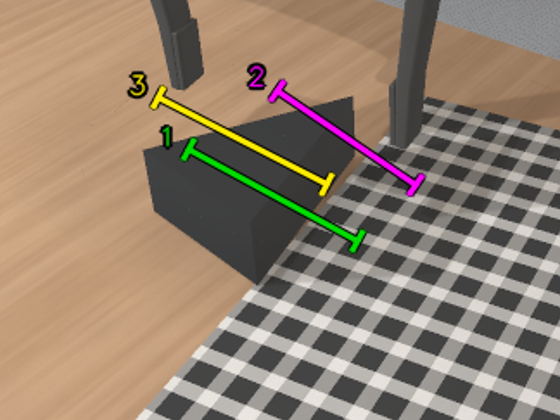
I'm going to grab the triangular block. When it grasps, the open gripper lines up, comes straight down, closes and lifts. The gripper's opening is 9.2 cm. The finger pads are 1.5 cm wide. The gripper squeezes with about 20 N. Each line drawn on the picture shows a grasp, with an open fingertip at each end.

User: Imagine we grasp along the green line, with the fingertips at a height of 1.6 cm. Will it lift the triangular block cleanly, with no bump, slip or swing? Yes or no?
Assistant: Yes
